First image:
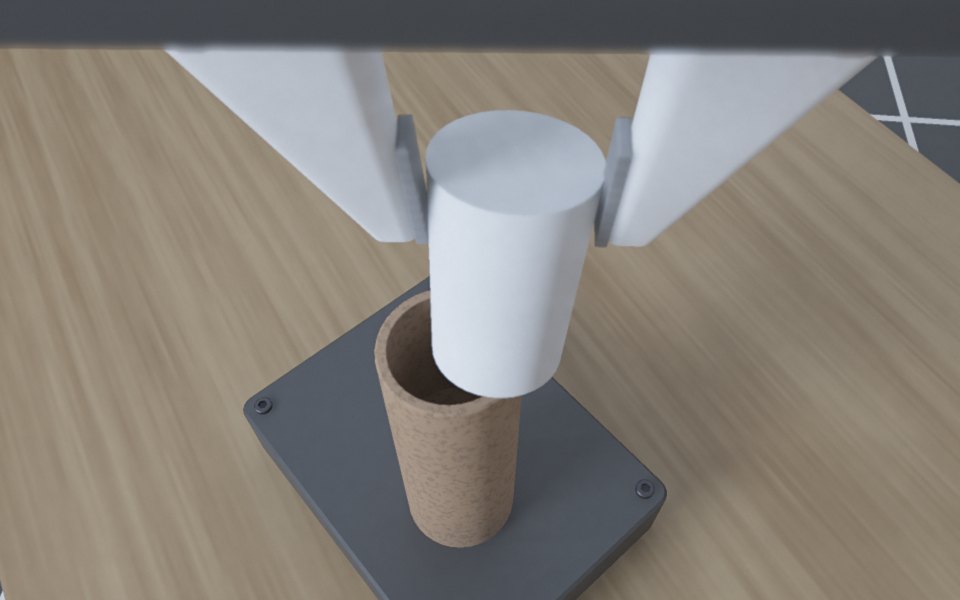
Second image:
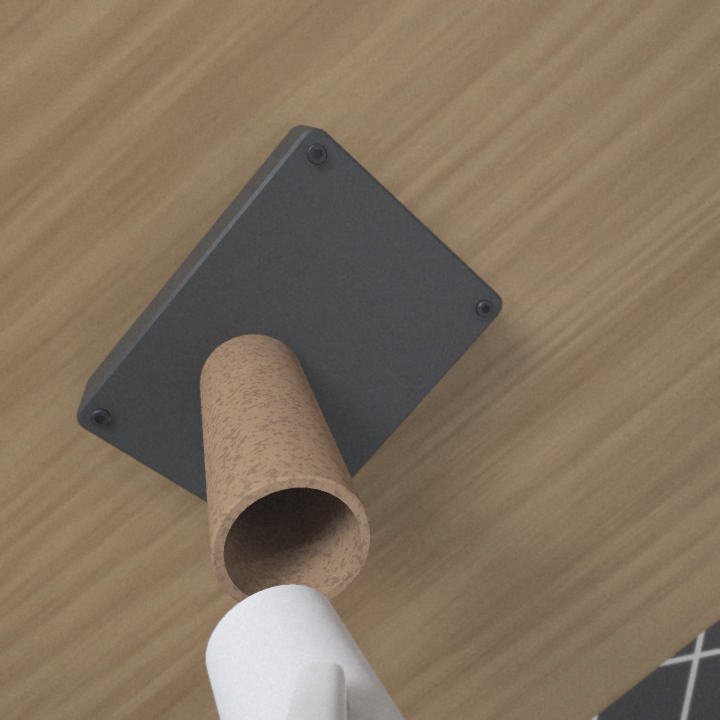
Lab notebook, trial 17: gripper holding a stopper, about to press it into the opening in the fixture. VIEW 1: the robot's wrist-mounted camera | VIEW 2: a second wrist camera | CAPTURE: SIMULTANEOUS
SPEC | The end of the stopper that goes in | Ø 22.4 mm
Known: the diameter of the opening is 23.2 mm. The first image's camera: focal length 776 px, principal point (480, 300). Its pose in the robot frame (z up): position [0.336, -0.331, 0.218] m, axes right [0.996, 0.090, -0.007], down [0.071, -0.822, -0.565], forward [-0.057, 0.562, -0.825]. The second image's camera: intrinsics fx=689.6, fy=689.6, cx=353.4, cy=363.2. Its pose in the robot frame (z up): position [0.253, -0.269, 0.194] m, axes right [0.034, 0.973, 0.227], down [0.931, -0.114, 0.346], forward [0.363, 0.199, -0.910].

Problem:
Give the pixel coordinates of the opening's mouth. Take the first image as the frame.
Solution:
(449, 347)
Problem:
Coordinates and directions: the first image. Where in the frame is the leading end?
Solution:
(497, 346)
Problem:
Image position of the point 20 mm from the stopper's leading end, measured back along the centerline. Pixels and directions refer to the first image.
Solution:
(506, 256)
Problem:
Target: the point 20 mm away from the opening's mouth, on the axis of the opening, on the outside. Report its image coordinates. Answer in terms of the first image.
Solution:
(444, 283)
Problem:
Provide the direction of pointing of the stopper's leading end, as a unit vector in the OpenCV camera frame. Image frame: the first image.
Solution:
[-0.05, 0.71, 0.71]
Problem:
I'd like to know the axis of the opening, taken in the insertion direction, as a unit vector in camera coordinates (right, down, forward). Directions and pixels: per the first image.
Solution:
[0.01, 0.57, 0.82]
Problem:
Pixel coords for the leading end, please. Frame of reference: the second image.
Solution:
(273, 641)
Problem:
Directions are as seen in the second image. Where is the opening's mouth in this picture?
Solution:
(293, 548)
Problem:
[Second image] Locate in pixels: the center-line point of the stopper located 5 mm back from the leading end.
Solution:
(283, 664)
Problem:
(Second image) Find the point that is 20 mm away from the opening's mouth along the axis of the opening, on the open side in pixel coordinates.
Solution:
(314, 631)
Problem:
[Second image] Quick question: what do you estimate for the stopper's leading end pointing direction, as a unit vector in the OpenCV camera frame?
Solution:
[-0.41, -0.36, 0.84]
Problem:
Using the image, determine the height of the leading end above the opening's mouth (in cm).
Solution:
1.07
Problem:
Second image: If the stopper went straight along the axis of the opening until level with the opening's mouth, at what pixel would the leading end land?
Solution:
(265, 596)
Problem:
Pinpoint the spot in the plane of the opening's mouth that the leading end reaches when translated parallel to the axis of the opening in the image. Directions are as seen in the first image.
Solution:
(496, 377)
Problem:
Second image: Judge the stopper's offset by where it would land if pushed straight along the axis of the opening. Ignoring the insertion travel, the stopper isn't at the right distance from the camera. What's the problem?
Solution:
It's too far from the camera.
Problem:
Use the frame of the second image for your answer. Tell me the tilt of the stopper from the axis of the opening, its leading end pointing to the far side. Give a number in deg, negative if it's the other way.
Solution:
-3
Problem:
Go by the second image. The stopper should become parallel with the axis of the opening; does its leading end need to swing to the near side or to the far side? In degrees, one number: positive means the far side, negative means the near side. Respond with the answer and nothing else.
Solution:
3
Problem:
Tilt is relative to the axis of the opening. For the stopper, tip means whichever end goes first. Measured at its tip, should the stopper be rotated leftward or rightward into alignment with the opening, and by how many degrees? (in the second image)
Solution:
Rightward, 10°
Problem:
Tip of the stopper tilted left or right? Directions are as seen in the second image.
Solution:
Left
